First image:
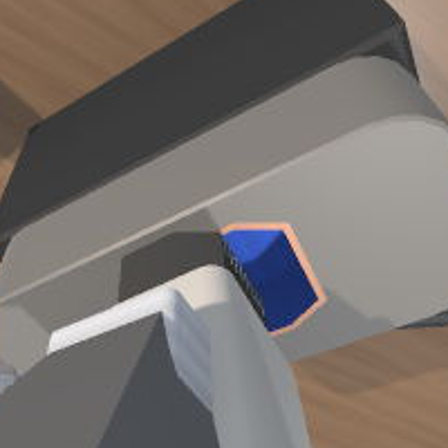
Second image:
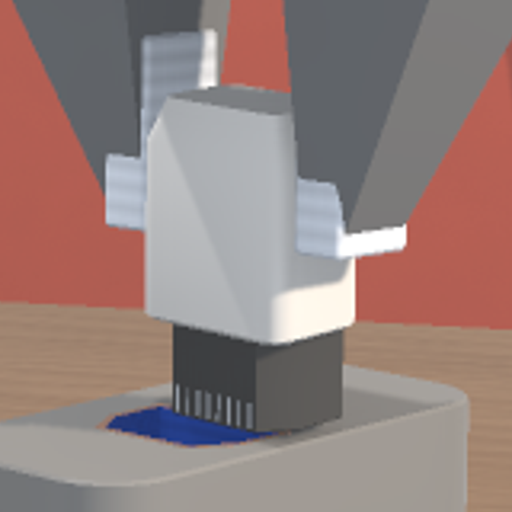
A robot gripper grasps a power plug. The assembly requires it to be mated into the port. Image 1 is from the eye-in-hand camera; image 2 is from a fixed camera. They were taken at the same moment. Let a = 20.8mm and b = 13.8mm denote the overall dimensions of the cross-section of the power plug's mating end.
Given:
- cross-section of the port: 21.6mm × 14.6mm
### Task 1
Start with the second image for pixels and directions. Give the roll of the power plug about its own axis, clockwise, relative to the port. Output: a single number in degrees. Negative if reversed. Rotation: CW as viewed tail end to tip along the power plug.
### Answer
0.0
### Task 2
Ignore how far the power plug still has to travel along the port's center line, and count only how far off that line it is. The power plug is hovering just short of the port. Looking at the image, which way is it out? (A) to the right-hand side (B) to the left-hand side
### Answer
A
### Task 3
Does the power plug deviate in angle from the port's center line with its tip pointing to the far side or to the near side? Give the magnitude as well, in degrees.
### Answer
2.3 degrees to the far side
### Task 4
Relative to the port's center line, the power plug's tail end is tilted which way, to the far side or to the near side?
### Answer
near side
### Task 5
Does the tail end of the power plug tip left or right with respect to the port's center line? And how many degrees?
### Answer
0.2 degrees left
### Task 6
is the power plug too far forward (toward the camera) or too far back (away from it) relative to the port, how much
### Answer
too far back, 2 mm
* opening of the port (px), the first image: (255, 284)
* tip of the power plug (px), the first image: (199, 286)
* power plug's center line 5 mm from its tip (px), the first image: (201, 308)
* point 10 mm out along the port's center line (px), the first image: (263, 332)
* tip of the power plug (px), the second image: (248, 413)
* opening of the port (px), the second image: (183, 427)
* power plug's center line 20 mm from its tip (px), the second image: (250, 265)
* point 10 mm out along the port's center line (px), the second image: (185, 352)
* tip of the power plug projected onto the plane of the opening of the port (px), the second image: (247, 425)
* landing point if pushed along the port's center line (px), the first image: (199, 279)
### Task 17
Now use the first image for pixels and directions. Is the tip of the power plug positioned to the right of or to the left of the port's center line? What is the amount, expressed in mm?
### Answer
8 mm left
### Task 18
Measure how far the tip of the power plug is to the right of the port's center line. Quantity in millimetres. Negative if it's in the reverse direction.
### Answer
-8
